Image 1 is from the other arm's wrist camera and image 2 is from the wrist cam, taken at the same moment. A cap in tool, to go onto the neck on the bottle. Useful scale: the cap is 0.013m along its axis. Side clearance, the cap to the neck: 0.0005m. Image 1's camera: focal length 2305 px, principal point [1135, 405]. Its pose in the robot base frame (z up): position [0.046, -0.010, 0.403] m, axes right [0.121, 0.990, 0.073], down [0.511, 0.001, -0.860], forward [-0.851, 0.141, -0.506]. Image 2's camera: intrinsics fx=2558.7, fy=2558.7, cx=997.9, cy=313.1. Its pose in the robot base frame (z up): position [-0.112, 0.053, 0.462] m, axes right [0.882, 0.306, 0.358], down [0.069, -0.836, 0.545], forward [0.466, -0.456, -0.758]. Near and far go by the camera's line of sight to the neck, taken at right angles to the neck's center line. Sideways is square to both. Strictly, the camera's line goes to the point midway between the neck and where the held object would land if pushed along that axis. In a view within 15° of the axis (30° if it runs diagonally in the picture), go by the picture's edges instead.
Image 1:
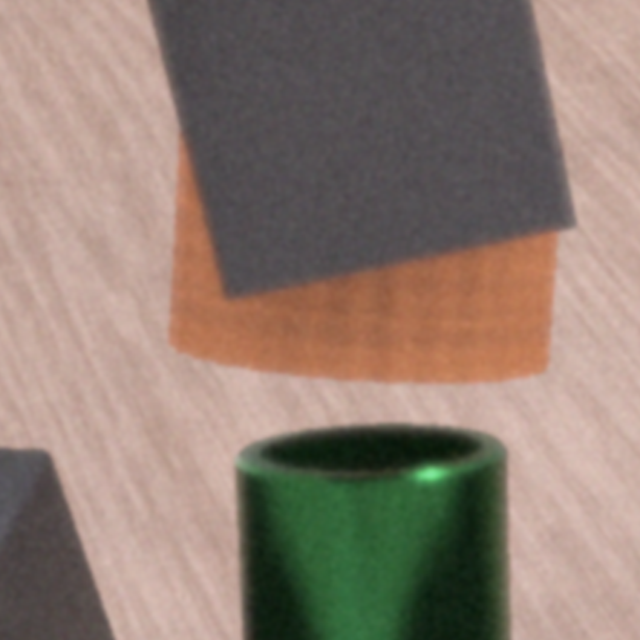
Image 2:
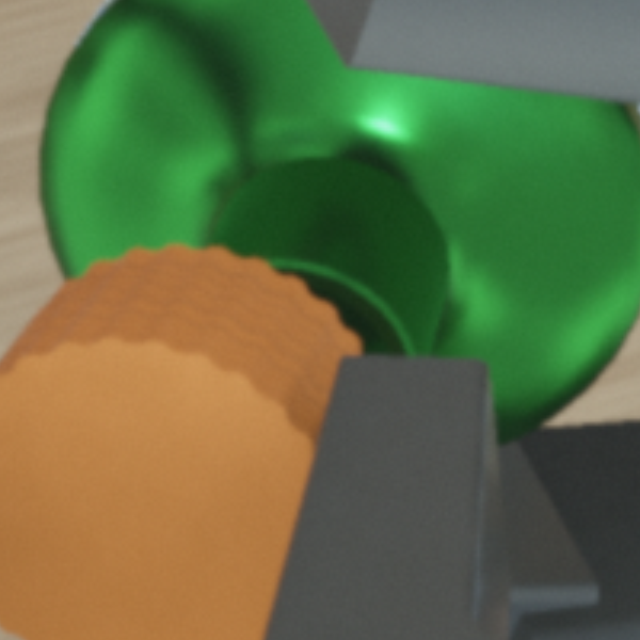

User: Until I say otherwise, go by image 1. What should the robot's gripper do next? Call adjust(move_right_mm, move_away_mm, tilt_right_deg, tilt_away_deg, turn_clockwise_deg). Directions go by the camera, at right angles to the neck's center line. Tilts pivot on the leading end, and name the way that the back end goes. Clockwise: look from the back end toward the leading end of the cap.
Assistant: adjust(0.4, -4.4, -5, -2, 0)
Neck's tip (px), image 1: [372, 448]
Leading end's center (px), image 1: [363, 354]
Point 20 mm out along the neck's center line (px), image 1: [360, 113]
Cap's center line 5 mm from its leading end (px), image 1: [368, 272]
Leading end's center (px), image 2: [200, 413]
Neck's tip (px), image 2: [290, 372]
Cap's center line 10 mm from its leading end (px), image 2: [154, 491]
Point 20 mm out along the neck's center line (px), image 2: [218, 557]
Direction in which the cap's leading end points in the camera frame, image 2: [-0.03, -0.40, 0.91]
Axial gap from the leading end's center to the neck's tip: 5.0 mm
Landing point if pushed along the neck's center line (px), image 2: [218, 371]
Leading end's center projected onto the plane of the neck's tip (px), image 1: [366, 433]
